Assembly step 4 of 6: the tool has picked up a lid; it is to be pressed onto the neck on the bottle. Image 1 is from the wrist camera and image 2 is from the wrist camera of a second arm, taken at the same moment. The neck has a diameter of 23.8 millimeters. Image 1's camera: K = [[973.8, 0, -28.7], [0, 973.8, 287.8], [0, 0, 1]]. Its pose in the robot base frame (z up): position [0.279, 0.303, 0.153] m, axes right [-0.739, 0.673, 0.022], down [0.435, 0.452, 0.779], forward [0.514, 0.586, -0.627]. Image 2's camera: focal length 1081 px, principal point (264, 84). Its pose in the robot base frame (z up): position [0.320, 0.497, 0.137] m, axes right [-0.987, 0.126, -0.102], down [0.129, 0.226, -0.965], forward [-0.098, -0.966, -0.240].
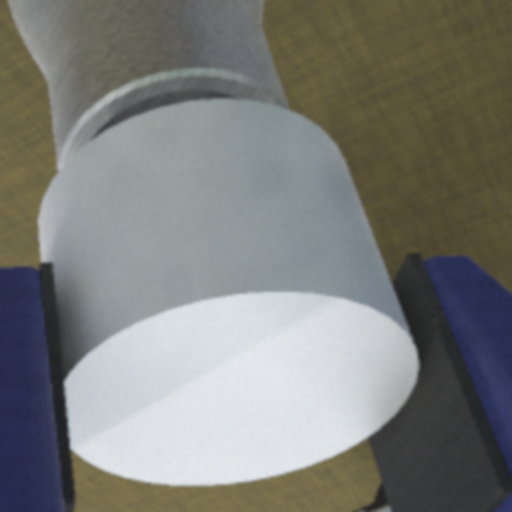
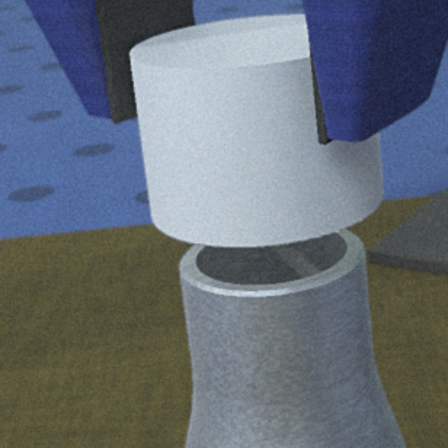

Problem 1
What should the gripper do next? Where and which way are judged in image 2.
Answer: It's lined up and straight, so push it straight on.
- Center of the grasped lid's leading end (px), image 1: (189, 214)
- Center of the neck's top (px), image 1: (176, 165)
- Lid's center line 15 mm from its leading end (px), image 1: (218, 340)
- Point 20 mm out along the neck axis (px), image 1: (211, 324)
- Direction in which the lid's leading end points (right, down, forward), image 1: [-0.02, -0.78, 0.63]
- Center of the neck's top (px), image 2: (271, 252)
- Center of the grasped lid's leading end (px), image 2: (267, 202)
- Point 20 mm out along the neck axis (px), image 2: (255, 102)
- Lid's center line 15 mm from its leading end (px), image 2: (255, 88)
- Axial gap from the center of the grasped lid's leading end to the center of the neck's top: 7 mm
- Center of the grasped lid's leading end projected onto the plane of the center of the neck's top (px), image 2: (272, 252)
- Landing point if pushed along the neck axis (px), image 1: (179, 165)
